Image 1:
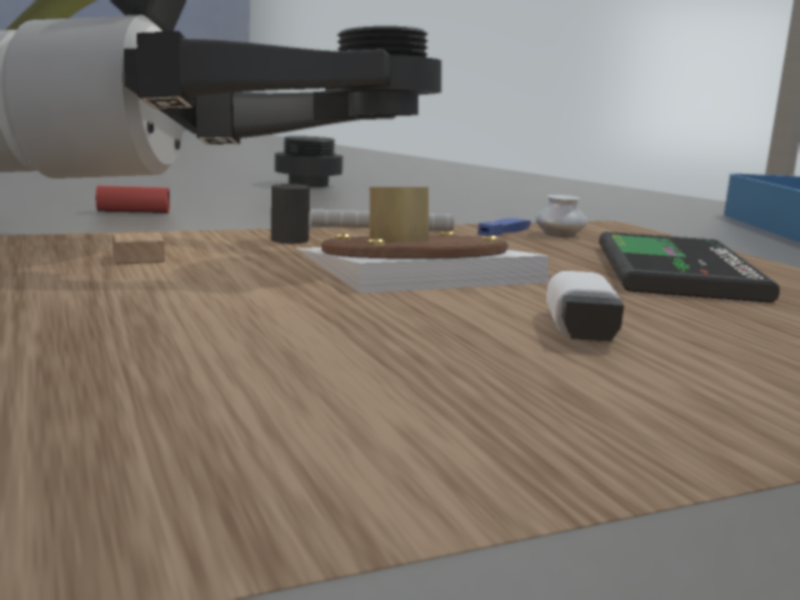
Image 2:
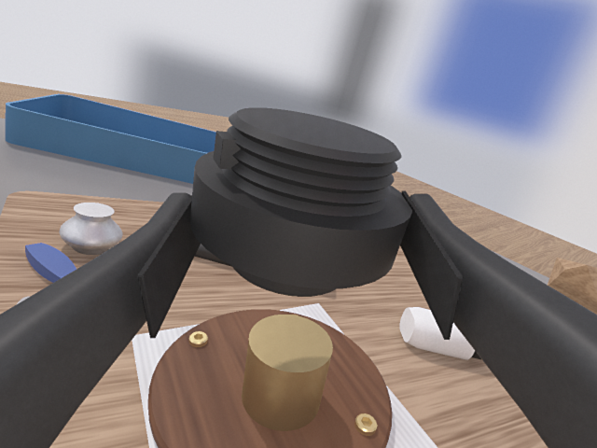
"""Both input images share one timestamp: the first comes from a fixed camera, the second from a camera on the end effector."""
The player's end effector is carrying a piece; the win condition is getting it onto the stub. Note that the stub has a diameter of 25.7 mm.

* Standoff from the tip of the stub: 30.5 mm
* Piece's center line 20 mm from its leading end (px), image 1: (383, 67)
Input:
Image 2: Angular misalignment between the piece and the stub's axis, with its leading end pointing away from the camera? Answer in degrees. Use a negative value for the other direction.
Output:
0
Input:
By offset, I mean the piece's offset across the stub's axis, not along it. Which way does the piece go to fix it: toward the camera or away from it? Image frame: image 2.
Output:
Away from the camera, 7.0 mm.
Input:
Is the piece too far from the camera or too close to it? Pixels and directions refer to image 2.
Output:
Too close to the camera, by 7.0 mm.
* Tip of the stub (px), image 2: (291, 340)
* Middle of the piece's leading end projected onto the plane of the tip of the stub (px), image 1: (384, 187)
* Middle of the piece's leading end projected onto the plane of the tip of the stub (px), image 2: (272, 354)
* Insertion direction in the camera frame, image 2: [-0.15, 0.90, 0.40]
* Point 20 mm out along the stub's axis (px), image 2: (301, 285)
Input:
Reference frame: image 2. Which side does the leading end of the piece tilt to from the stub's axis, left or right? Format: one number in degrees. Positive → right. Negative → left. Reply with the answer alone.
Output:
-3
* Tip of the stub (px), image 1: (398, 187)
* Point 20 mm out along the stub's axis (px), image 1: (398, 139)
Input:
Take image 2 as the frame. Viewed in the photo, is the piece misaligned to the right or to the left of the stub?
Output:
Left
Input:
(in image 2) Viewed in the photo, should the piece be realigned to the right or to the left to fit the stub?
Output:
Right
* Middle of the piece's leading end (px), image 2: (287, 262)
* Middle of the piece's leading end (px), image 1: (383, 115)
